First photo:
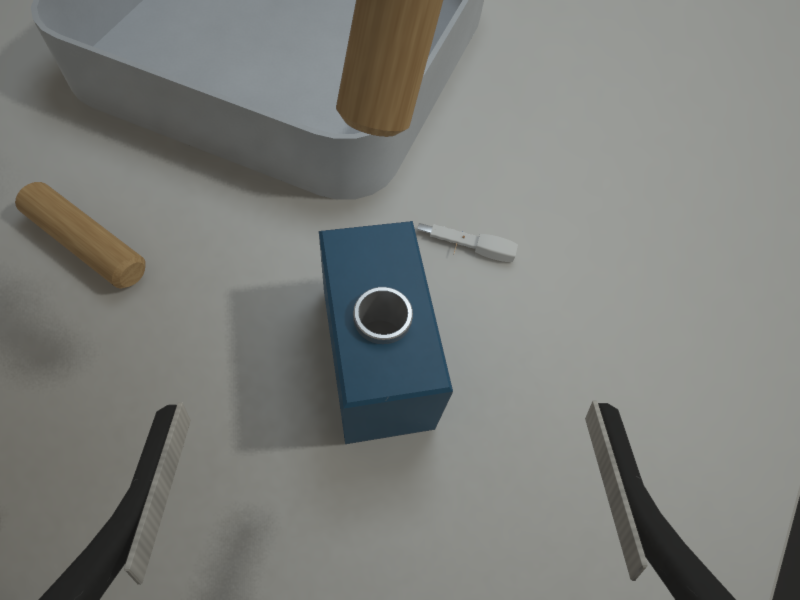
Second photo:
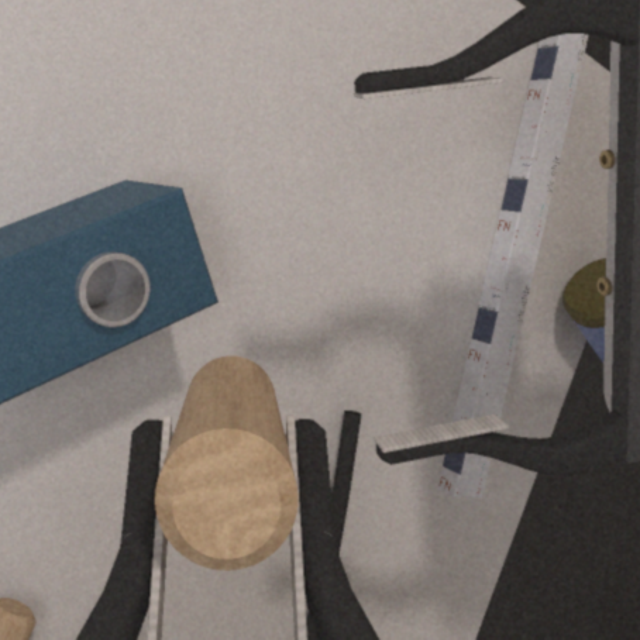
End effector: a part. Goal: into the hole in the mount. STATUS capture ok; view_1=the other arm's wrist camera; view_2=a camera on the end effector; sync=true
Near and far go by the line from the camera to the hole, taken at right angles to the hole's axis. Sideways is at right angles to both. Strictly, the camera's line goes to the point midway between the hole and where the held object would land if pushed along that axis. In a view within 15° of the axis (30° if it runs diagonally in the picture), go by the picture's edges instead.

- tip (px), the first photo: [371, 125]
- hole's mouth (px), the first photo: [383, 312]
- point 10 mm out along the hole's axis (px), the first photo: [385, 296]
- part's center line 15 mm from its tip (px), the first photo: [388, 48]
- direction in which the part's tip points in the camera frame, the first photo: [-0.25, 0.80, 0.55]
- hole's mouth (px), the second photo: [116, 290]
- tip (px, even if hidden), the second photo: [231, 397]
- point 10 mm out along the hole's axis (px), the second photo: [130, 297]
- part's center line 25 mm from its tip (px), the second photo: [230, 429]
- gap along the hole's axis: 72.4 mm
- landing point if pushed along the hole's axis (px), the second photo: [98, 319]
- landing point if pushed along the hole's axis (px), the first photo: [364, 295]

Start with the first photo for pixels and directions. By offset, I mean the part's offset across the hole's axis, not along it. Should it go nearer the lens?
Yes

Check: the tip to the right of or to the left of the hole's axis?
left

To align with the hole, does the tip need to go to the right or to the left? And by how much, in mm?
6.4 mm right

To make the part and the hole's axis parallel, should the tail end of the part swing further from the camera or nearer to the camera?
nearer

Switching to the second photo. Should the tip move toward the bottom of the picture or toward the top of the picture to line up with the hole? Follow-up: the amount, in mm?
8.4 mm up

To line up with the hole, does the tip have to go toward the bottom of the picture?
no
